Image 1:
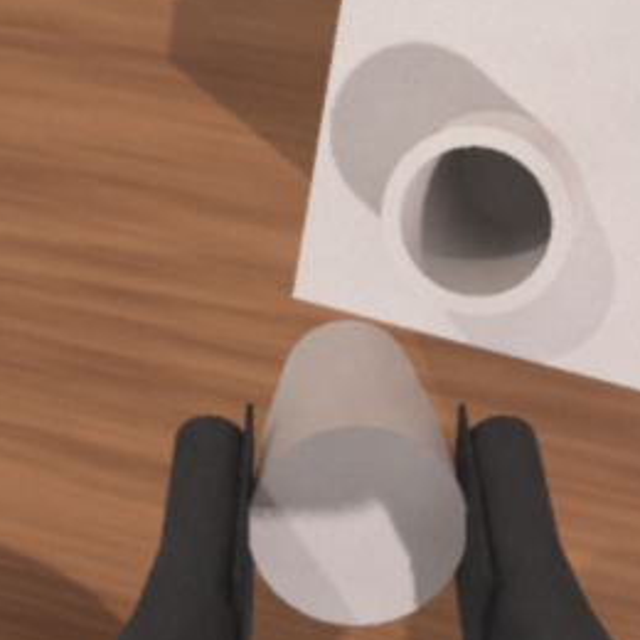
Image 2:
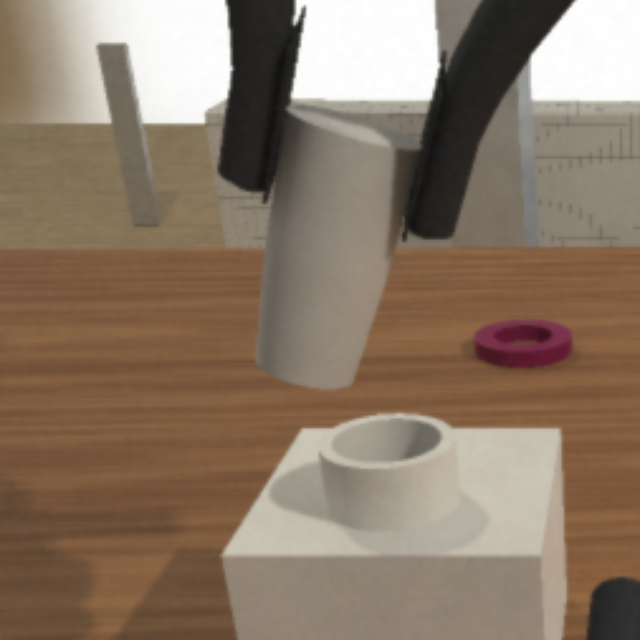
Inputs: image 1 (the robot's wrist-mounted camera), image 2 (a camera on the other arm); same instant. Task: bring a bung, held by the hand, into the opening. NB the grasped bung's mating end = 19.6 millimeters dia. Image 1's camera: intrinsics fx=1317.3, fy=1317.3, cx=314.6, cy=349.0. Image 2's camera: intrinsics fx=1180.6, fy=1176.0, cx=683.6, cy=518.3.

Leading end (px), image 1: x=347, y=382
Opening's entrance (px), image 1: x=474, y=222
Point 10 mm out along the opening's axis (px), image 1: x=458, y=240
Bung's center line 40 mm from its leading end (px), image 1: x=357, y=524
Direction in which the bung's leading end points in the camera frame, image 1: [0.00, -0.31, 0.95]
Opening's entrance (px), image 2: x=387, y=439
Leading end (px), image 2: x=305, y=369
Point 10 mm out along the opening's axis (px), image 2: x=381, y=390
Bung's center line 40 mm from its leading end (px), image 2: x=354, y=132
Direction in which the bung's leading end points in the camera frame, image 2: [-0.31, 0.87, 0.38]
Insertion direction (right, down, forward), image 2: [-0.02, 0.88, 0.47]
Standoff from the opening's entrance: 21 mm
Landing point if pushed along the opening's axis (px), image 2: x=321, y=481
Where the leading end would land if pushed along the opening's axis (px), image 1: x=390, y=331
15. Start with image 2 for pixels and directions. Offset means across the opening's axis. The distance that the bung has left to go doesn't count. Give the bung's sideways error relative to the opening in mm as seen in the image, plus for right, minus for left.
-13 mm
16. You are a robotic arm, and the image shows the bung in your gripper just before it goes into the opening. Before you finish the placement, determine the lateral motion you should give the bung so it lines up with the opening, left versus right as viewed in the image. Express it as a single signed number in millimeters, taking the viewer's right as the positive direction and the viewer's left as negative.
+13 mm
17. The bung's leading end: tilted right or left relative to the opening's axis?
Left
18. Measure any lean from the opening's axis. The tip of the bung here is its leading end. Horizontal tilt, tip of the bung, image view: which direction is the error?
Left
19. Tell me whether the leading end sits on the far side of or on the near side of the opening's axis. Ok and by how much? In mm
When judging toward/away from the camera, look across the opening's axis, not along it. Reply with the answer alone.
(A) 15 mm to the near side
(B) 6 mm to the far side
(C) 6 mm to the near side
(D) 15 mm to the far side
A
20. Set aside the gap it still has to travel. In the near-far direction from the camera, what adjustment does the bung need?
Move it farther from the camera.
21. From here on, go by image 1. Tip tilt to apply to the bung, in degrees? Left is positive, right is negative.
-18°
